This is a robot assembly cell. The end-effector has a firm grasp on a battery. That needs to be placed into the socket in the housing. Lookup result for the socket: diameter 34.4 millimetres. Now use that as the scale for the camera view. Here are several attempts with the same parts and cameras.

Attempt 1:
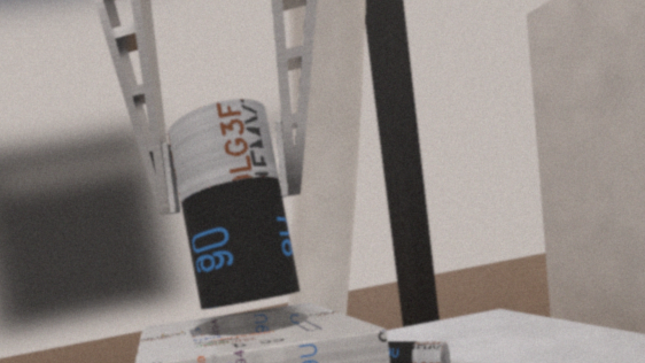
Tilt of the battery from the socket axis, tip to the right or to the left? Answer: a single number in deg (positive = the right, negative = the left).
3
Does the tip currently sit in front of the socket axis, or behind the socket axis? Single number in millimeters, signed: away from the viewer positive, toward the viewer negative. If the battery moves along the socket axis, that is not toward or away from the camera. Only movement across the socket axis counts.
13.5
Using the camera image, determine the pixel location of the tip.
(249, 301)
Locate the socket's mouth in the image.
(249, 322)

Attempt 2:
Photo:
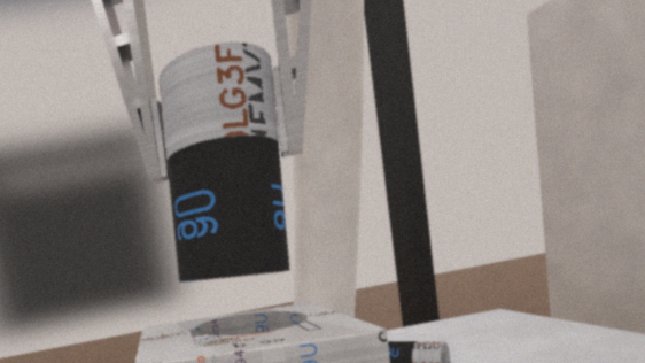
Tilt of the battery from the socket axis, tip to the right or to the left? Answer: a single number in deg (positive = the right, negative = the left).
-2
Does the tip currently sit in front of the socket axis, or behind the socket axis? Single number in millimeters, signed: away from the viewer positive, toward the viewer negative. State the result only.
-1.3
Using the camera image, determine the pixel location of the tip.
(233, 277)
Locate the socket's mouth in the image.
(249, 322)

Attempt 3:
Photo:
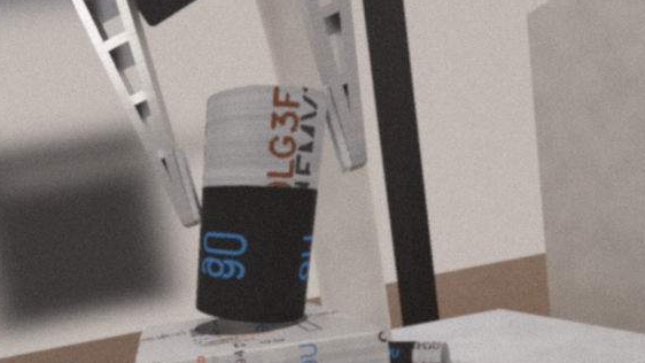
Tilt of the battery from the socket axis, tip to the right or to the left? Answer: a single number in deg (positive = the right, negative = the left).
-11
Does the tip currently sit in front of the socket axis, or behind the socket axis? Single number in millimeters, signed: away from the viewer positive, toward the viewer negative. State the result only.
2.2
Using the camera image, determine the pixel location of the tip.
(248, 310)
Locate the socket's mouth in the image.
(249, 322)

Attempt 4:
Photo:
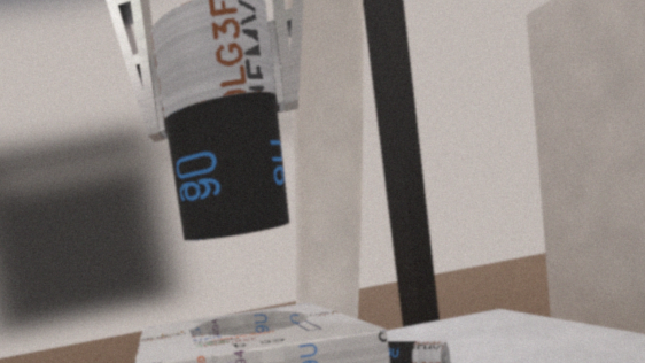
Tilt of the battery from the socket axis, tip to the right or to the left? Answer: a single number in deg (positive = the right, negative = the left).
0
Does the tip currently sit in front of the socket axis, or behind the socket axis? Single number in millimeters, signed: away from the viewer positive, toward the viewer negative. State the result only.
6.9
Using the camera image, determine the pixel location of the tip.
(235, 231)
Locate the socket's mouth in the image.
(249, 322)

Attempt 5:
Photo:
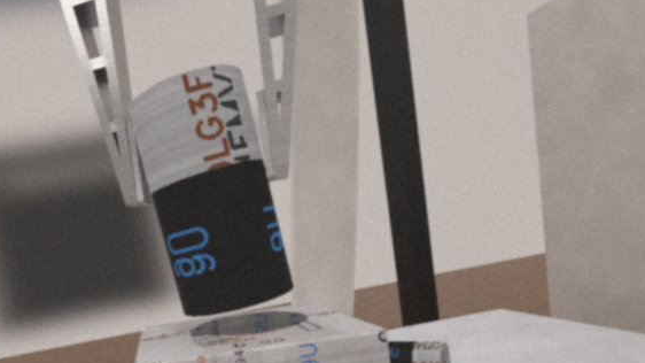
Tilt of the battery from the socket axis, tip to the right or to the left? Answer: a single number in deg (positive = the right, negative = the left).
7
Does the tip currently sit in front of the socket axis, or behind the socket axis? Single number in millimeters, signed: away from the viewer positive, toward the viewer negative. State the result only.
-3.7
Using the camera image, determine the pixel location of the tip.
(237, 300)
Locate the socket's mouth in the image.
(249, 322)

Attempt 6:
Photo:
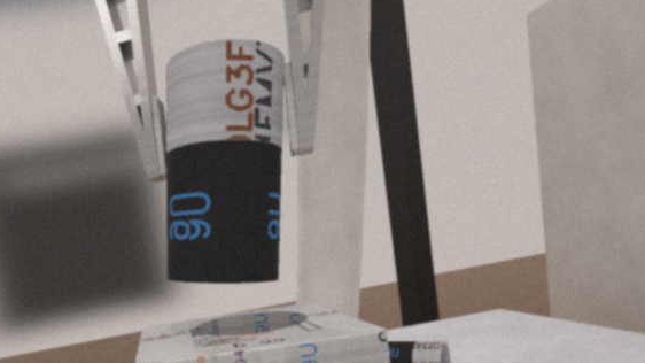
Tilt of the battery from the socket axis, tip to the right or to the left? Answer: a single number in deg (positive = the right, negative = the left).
-8
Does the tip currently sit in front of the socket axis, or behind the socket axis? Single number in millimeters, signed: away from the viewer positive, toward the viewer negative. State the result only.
-2.7
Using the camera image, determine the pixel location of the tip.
(221, 280)
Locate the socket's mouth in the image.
(249, 322)
